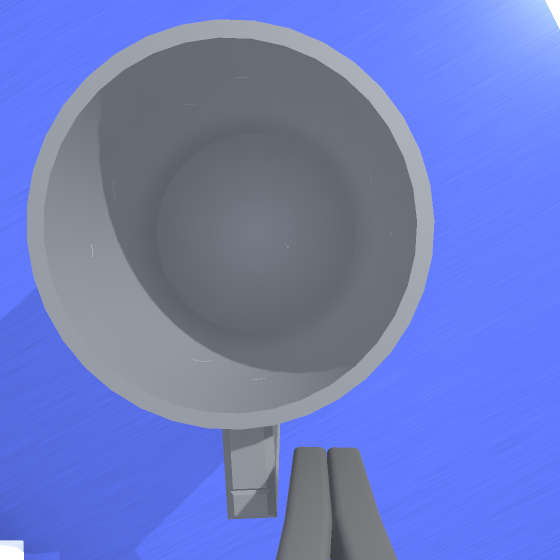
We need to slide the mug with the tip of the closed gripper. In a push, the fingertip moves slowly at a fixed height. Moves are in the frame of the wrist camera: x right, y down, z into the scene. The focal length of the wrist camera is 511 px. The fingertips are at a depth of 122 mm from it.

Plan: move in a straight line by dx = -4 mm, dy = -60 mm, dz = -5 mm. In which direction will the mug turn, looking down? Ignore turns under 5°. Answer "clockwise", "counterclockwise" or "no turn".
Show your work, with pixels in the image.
The push goes from (325, 473) to (309, 219).
In the image, it goes mostly up.
The center of mass is at (250, 252). Projected to the push's height, it's at (237, 257).
The push's line passes right of the center of mass.
Pushing up, right of the center of mass, turns it counterclockwise.
Answer: counterclockwise

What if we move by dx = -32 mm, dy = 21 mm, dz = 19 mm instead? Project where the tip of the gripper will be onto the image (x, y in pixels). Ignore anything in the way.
(204, 524)

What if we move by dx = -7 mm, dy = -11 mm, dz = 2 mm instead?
(295, 424)
